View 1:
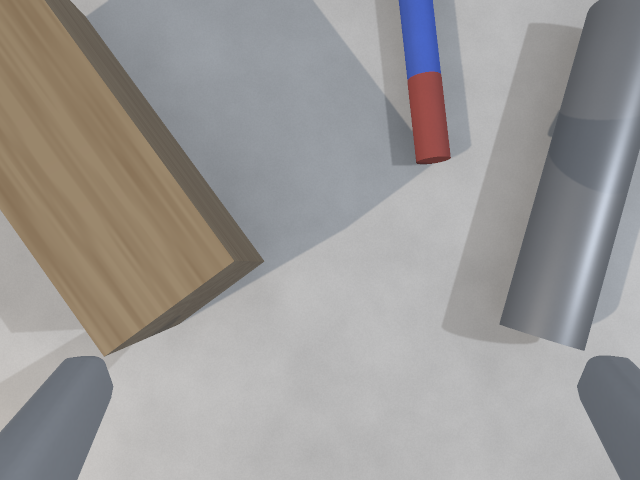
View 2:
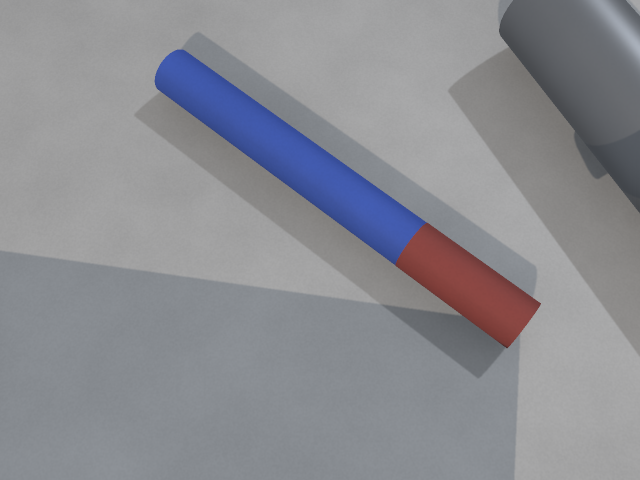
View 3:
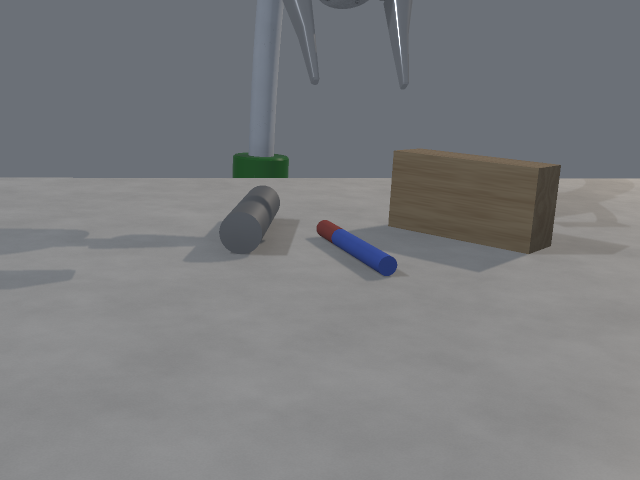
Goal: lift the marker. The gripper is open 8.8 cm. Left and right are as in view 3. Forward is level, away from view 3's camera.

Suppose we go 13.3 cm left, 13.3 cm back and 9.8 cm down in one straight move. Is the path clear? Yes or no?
Yes
